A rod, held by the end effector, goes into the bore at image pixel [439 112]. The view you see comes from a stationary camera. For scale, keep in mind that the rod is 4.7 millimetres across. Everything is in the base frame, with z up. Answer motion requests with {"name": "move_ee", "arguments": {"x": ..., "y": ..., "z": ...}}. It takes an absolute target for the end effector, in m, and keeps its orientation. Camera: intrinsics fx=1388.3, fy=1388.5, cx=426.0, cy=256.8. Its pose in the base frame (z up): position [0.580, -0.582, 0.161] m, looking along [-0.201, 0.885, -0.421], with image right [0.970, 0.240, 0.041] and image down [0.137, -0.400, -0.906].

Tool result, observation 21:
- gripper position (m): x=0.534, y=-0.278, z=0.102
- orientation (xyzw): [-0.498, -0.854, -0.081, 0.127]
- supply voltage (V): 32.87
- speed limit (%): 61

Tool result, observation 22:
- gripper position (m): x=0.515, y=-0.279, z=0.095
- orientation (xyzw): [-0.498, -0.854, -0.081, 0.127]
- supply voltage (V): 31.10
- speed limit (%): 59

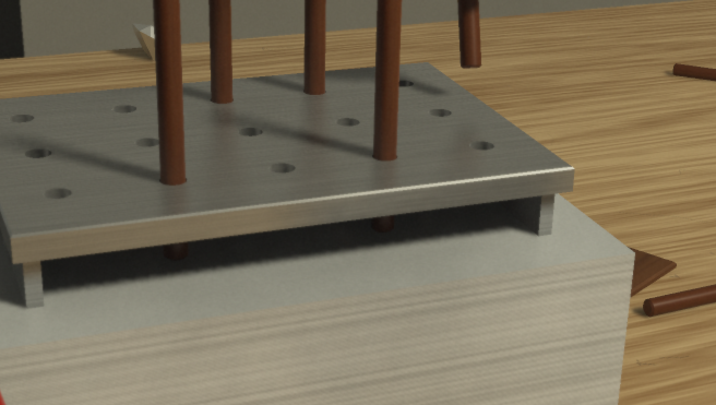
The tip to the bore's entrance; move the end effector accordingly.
{"name": "move_ee", "arguments": {"x": 0.511, "y": -0.290, "z": 0.087}}
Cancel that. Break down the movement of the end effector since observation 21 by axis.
x=-0.019, y=-0.001, z=-0.007
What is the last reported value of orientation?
[-0.498, -0.854, -0.081, 0.127]
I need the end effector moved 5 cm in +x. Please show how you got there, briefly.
Now at x=0.515, y=-0.279, z=0.095
Move by x=0.050, y=0.000, z=0.000
x: 0.515 + 0.050 = 0.565
y: -0.279 + 0.000 = -0.279
z: 0.095 + 0.000 = 0.095
Final answer: {"name": "move_ee", "arguments": {"x": 0.565, "y": -0.279, "z": 0.095}}
